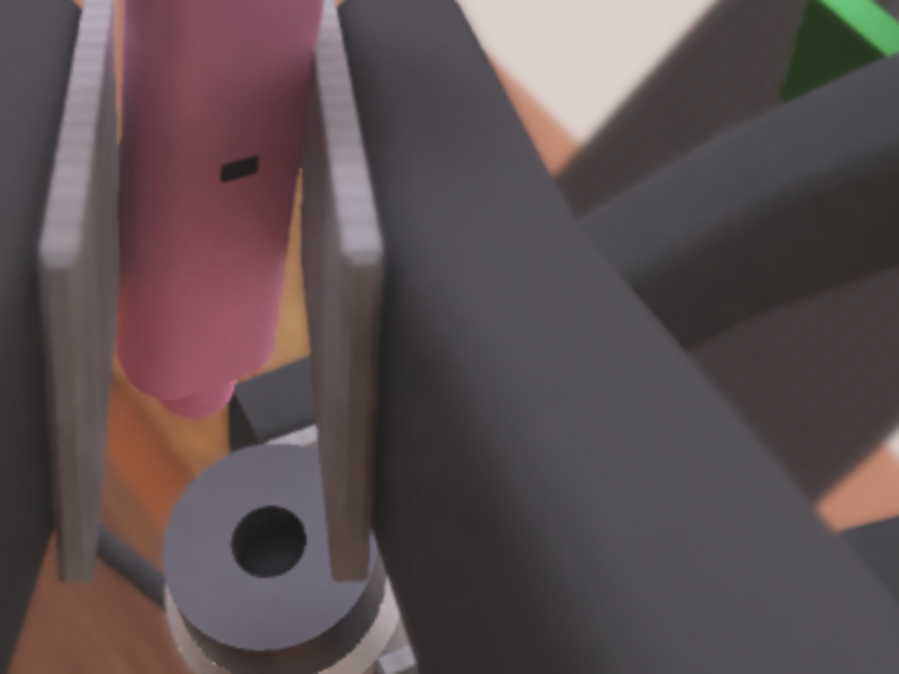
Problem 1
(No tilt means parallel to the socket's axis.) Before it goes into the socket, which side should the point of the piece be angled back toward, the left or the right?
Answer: It should be angled back toward the right.

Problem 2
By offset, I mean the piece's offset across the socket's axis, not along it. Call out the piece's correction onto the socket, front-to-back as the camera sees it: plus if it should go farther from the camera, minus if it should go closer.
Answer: +1.9 mm

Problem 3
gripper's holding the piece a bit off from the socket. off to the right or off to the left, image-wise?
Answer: to the left

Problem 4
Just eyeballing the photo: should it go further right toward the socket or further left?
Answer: It should go further right.

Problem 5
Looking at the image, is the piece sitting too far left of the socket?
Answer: Yes

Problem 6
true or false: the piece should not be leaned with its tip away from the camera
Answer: true

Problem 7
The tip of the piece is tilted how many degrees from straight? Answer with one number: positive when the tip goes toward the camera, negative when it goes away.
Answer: -5°

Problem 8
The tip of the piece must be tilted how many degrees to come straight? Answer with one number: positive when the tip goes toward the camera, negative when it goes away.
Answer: +5°
